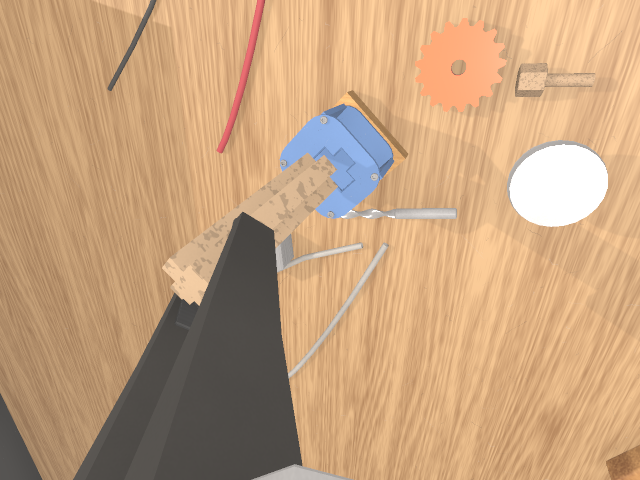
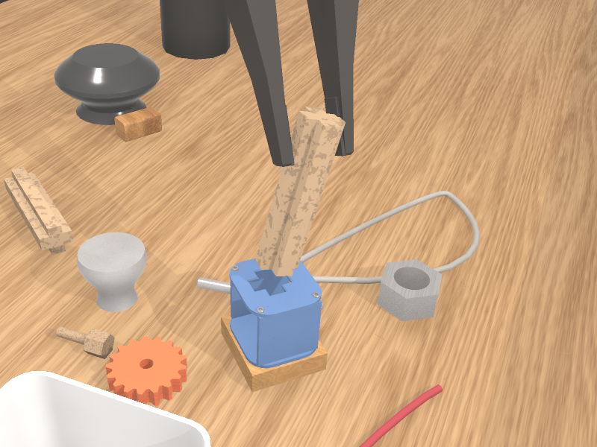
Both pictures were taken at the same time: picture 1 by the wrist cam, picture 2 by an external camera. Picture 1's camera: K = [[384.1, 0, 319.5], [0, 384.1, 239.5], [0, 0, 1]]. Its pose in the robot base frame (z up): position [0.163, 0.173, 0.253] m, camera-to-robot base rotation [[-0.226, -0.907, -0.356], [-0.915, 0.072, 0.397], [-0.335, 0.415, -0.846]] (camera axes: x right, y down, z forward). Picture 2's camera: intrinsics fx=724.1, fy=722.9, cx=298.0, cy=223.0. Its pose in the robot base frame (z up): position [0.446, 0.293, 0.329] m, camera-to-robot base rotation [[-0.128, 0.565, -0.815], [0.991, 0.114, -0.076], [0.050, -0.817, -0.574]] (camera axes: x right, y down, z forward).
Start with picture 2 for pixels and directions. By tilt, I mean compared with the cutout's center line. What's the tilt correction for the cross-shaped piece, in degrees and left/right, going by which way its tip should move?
12.8° right
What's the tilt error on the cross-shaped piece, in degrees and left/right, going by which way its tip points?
12.8° left
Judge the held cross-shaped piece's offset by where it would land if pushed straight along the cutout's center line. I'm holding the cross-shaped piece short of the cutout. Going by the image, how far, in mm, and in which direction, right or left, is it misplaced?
3 mm, right
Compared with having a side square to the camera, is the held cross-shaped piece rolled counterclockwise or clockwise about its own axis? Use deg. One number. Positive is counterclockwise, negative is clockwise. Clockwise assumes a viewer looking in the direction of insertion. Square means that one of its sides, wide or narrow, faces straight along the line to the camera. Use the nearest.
32.4
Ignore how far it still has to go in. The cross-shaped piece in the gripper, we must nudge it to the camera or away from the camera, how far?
Away from the camera, 2 mm.
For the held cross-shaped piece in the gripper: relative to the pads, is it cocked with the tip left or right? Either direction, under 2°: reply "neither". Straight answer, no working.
left
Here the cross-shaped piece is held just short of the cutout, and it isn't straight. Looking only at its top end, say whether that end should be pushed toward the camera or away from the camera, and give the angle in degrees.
Toward the camera, 6.3°
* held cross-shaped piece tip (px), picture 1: (317, 174)
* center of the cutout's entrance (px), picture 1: (332, 170)
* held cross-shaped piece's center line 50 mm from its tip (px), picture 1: (260, 224)
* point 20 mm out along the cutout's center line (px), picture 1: (320, 180)
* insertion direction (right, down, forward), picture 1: [0.33, -0.42, 0.85]
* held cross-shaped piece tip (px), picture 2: (276, 264)
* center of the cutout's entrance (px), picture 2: (270, 280)
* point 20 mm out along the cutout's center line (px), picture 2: (271, 253)
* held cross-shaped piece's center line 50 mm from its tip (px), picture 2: (299, 188)
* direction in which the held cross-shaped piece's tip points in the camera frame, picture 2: [-0.27, 0.85, 0.46]
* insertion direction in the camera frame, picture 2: [-0.05, 0.82, 0.57]
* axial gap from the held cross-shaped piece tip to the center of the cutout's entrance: 14 mm
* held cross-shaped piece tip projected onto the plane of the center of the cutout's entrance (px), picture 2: (275, 283)
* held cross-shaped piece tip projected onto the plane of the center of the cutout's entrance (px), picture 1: (326, 167)
